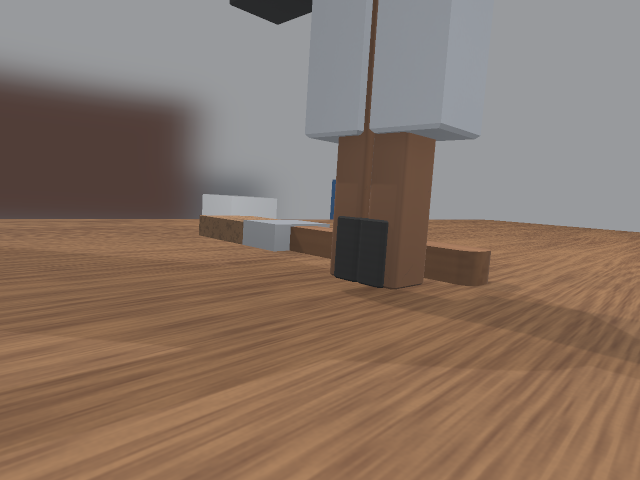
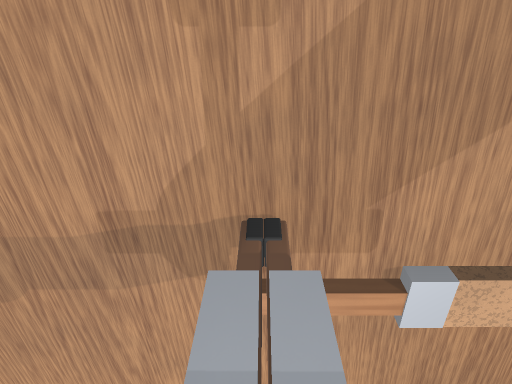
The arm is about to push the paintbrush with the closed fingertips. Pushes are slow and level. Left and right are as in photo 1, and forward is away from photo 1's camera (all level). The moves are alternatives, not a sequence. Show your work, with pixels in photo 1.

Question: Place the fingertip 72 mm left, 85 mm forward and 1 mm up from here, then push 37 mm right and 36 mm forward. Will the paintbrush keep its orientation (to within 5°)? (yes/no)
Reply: Center of mass: (302, 237)
Path: (207, 234) to (287, 233)
Looking along the push, its line passes 28 mm left of the center of mass.
Pushing on the left turns it clockwise.
Answer: no

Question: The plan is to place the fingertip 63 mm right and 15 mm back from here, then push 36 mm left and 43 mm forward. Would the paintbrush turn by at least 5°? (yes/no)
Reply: Center of mass: (302, 237)
Path: (624, 305) to (441, 269)
The line of the push goes through the center of mass.
That leaves almost no lever to turn it.
Answer: no

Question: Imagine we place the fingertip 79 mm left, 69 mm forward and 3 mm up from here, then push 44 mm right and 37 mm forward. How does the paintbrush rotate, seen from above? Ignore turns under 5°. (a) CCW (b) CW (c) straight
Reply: Center of mass: (302, 237)
Path: (182, 233) to (284, 232)
Looking along the push, its line passes 18 mm left of the center of mass.
Pushing on the left turns it clockwise.
Answer: b

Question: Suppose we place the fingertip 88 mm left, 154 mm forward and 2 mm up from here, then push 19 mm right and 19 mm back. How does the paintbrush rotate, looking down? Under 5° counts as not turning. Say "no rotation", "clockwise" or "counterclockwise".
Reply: Center of mass: (302, 237)
Path: (210, 222) to (234, 225)
The line of the push goes through the center of mass.
That leaves almost no lever to turn it.
Answer: no rotation

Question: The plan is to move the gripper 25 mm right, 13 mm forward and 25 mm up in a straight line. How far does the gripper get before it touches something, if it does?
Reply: Path of the gripper's tip: (375, 279) to (454, 198)
Height above the table: 4 mm to 30 mm
Nothing is in the way.
Answer: All the way
